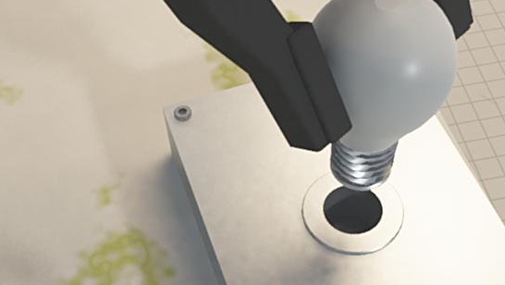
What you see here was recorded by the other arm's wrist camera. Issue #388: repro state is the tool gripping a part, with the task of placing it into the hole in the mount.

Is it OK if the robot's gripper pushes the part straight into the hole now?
Yes. It's lined up and straight, so push it straight in.
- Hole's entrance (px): (352, 209)
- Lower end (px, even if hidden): (360, 166)
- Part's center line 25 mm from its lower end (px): (370, 102)
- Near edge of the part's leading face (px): (356, 189)
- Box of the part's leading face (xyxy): [331, 143, 389, 190]
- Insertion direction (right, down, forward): [0.04, 0.51, 0.86]
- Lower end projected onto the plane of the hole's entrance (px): (353, 209)
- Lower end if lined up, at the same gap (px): (360, 165)
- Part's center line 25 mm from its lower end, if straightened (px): (371, 101)
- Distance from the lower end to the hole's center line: 0.2 mm
